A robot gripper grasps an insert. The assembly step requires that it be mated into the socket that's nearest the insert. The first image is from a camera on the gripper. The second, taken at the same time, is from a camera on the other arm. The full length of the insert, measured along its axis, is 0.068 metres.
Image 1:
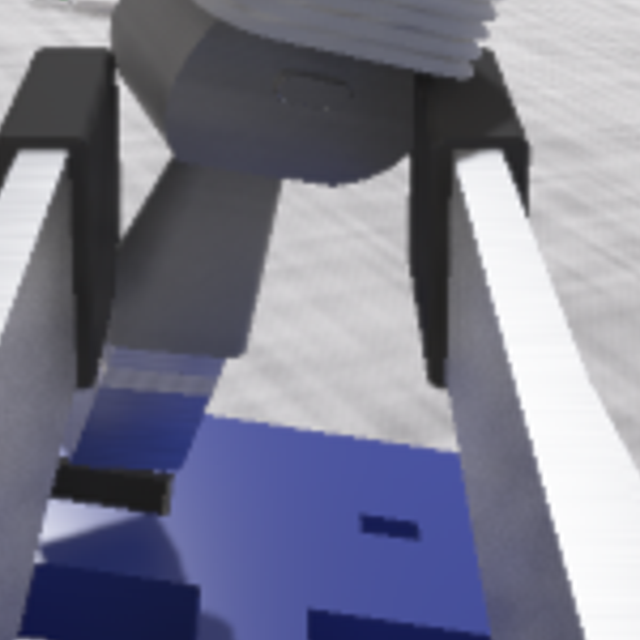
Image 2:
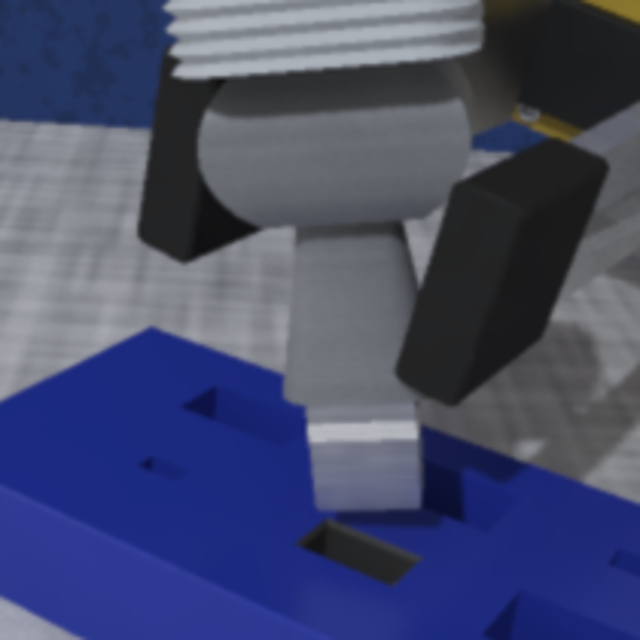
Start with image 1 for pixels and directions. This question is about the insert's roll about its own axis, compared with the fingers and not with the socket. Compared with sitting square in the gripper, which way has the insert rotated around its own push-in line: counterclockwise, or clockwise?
It has rotated counterclockwise, by 25 degrees.

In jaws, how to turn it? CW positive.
+25°

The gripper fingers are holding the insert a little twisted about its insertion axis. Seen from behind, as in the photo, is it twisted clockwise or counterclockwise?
Counterclockwise

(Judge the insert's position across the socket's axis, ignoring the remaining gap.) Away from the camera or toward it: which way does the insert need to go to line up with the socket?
away

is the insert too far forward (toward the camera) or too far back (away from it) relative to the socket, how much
too far forward, 3 mm

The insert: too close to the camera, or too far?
Too close

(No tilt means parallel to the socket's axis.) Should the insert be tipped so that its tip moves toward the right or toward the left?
Its tip should move toward the right.

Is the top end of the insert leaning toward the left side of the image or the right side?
Right side

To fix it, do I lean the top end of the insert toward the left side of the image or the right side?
Left side

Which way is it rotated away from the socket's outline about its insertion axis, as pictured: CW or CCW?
CCW

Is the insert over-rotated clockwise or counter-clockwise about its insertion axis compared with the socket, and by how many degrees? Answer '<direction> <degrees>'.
counter-clockwise 25

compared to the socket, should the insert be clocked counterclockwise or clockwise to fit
clockwise
